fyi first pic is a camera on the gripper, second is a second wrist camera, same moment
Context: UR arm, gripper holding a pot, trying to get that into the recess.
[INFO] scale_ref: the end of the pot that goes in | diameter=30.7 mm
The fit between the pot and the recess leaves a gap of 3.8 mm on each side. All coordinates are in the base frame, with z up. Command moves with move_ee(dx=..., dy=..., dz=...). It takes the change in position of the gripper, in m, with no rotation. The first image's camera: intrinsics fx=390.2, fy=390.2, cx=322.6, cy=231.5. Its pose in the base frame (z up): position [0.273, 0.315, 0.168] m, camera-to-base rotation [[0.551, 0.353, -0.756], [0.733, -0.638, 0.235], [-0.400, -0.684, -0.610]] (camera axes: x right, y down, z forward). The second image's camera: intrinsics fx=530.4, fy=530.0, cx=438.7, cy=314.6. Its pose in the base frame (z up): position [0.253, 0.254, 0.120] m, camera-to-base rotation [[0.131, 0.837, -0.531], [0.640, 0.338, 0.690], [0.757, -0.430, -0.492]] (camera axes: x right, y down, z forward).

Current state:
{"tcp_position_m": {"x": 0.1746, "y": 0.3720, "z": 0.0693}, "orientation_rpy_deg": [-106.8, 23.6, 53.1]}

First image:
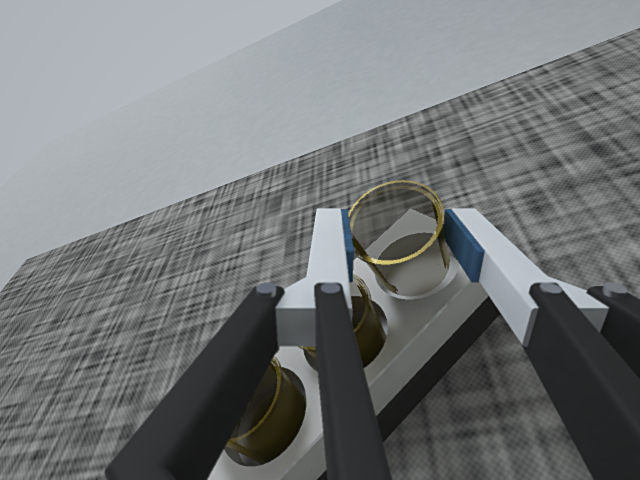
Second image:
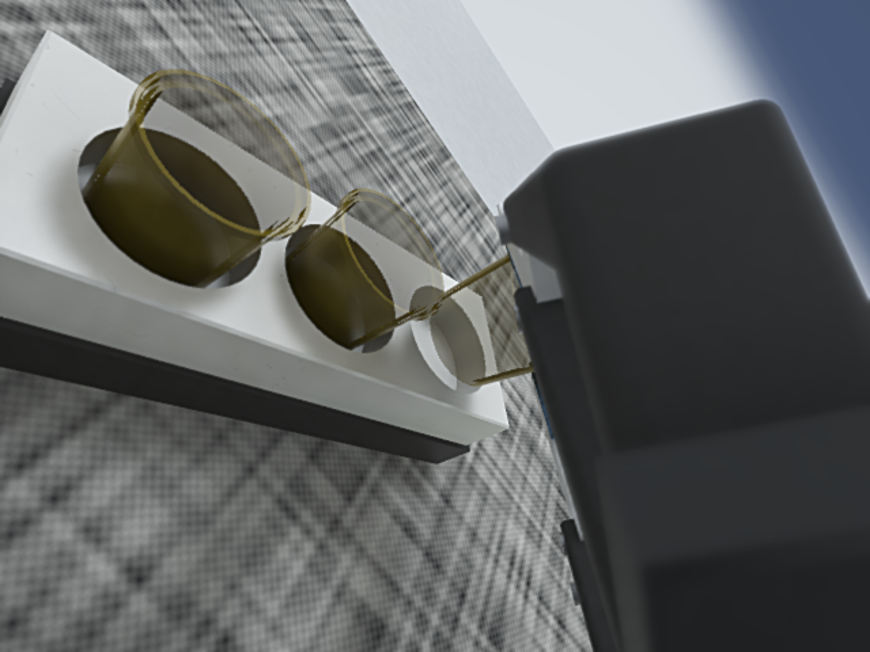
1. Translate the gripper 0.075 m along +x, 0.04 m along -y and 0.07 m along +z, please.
move_ee(dx=0.0750, dy=-0.0400, dz=0.0700)

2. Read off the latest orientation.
[-106.8, 23.6, 53.1]

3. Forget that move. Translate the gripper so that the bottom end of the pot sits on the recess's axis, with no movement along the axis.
move_ee(dx=-0.0059, dy=0.0049, dz=0.0000)
